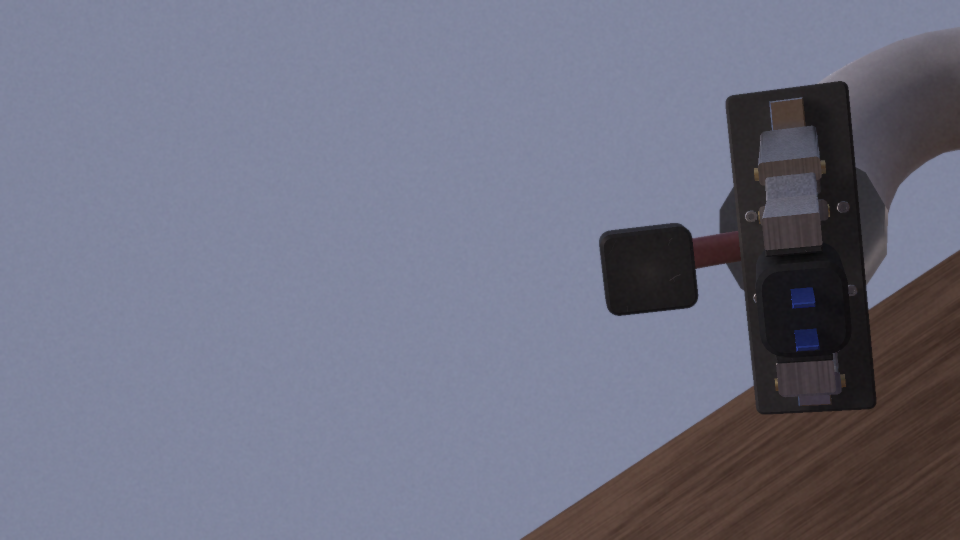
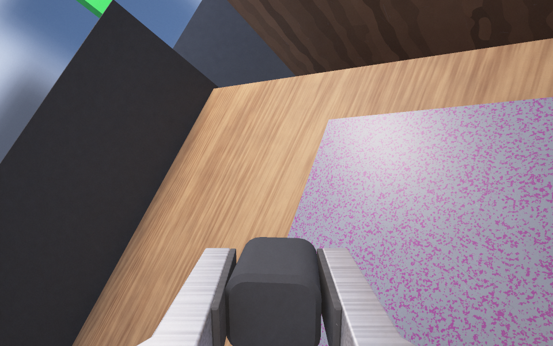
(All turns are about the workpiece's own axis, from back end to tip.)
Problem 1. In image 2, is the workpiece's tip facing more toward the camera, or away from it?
away
